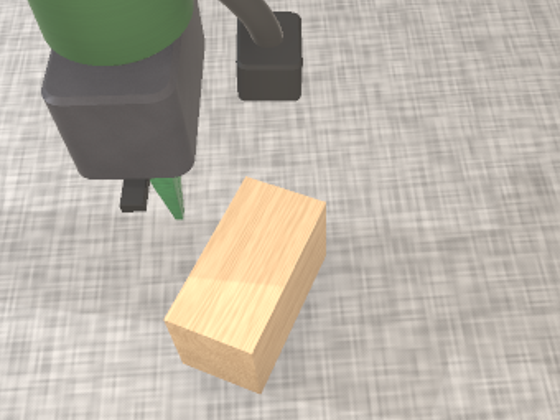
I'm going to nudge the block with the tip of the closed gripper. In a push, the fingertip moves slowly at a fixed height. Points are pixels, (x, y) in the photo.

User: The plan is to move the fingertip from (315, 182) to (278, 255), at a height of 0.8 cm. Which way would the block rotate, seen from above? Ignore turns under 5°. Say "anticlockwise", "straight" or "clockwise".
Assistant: straight
